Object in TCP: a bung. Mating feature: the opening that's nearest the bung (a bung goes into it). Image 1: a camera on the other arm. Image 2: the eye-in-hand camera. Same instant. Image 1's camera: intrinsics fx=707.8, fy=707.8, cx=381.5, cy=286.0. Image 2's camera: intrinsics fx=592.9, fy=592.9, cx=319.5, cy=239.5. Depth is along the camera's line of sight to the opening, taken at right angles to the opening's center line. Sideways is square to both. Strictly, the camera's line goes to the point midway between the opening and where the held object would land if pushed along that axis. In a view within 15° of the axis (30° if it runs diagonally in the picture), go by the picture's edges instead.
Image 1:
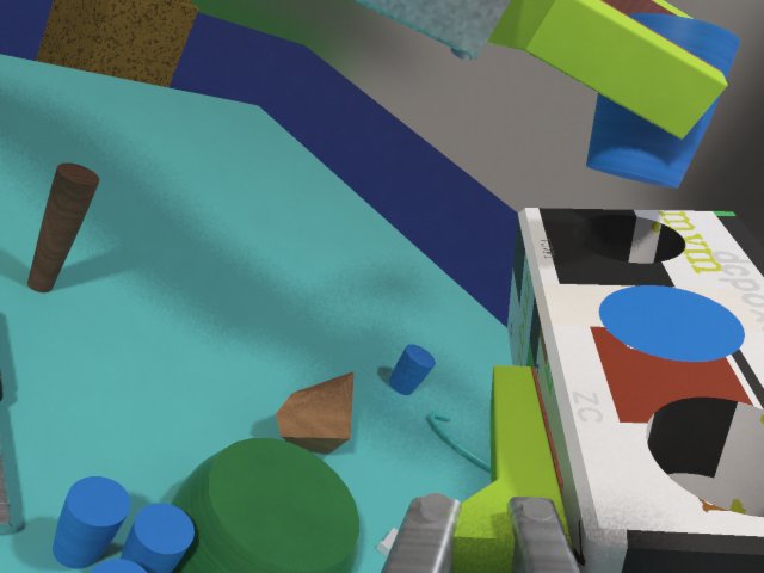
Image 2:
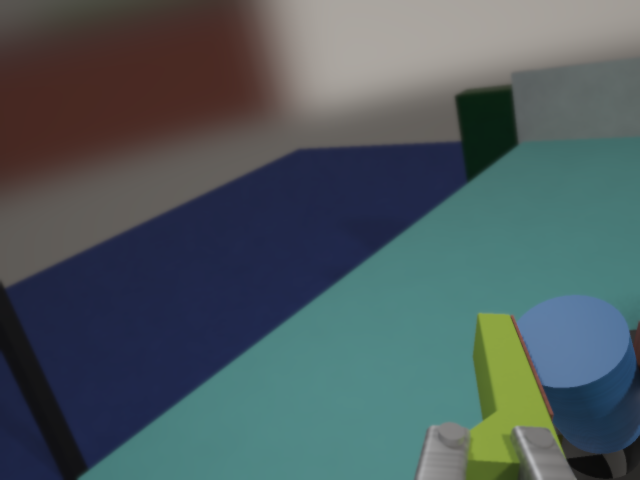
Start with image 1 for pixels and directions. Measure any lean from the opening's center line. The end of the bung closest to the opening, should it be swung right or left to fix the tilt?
It should be swung right.
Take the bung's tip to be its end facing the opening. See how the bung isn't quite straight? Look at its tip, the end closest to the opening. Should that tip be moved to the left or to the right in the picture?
Right
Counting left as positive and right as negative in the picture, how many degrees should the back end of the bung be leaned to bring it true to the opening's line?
7°
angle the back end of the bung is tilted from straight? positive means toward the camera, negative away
-25°
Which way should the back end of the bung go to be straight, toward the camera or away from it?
Toward the camera, by 25°.
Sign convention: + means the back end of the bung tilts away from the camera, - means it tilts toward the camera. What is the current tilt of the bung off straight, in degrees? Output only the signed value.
+25
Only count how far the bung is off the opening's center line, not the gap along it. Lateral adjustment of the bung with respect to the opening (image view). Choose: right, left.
Right
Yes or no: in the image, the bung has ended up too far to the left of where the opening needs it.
Yes
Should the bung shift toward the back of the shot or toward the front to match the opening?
Toward the front
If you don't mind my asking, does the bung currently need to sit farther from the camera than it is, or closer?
closer
